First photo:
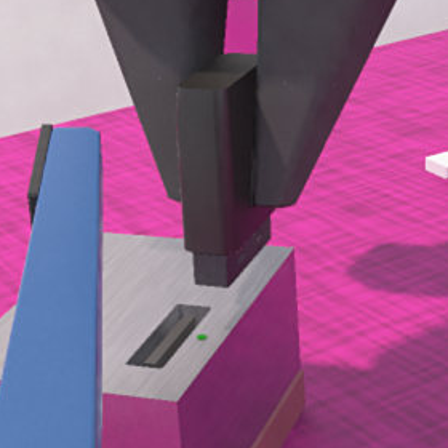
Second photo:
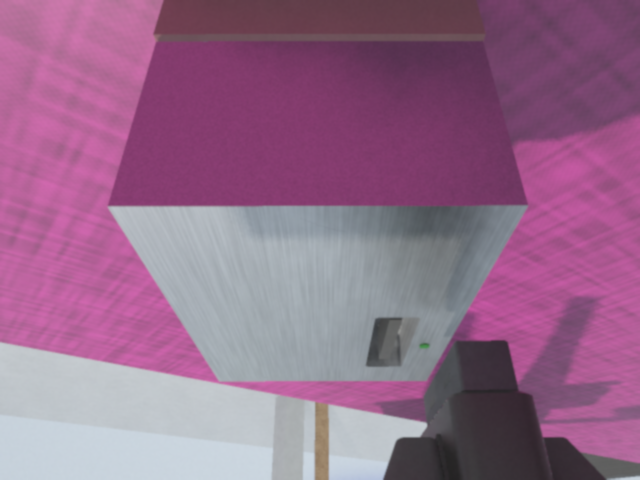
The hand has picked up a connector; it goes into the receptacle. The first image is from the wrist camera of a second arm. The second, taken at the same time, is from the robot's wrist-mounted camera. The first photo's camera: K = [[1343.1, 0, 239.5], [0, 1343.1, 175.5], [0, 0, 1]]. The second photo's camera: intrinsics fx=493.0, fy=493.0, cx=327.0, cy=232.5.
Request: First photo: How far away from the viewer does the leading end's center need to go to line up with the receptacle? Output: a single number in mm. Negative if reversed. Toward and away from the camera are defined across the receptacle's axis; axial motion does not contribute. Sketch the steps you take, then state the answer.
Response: The first photo: leading end at (234,260), receptacle at (170,334)
The second photo: leading end at (459,371), receptacle at (389,345)
Let g be the gap along the axis, d the offset away from the first photo's camera, and s the offset to the right in the first photo
s ≈ 14.2 mm
In the first photo it looks 13.7 mm out along the axis: 0.89 g + 0.45 d - 0.01 s = 13.7
In the second photo it looks 4.6 mm out along the axis: 0.94 g - 0.33 d - 0.09 s = 4.6
Solving: g = 10.1 mm, d = 10.9 mm
So: -10.9
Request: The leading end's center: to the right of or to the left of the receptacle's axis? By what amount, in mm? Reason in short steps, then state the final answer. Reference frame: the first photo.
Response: Leading end at (234,260), receptacle at (170,334)
Gap along the axis ≈ 10.1 mm
Pushed straight in, it lands at (237,305)
Its miss has a component of 69.6 px to the right
Scale that way ≈ 4.91 px/mm
Offset = 69.6 / 4.91 = 14.2 mm
So: Right, 14.2 mm
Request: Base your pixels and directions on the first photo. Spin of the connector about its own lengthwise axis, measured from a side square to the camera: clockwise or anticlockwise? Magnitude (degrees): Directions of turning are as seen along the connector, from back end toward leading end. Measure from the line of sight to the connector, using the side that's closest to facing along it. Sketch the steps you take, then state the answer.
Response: Across its leading end, its midline runs from (217,259) to (251,262)
Square to the camera, that would run from (216,261) to (252,259)
So it's rolled about 21° clockwise
So: Clockwise, 21°
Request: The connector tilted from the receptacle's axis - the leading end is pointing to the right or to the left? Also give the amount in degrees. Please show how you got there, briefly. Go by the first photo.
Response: Leading end at (234,260)
30 mm back along its center line: (226,121)
If it were straight, that would be at (224,121)
The difference has a component of 2.4 px to the right
At about 5.06 px/mm, that's 2.4 / 5.06 = 0.5 mm
Its back end leans asin(0.5 / 30) = 1° that way, so its leading end points to the left
So: Left, 1°
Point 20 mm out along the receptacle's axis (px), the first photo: (161,242)
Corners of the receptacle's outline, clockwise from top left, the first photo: (177,303), (212,307), (162,369), (123,364)
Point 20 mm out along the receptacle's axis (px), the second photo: (398,454)
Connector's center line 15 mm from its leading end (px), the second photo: (476,474)
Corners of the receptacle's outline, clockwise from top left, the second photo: (375,317), (421,317), (401,366), (365,366)
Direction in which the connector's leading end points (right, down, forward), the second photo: [-0.01, -0.83, 0.56]
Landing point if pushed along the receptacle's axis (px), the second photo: (451,312)
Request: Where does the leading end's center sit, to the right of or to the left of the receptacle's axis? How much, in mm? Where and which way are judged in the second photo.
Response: Right, 11.6 mm
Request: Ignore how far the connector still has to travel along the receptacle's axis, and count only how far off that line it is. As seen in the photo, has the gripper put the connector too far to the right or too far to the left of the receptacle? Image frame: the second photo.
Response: It has put it too far to the right.
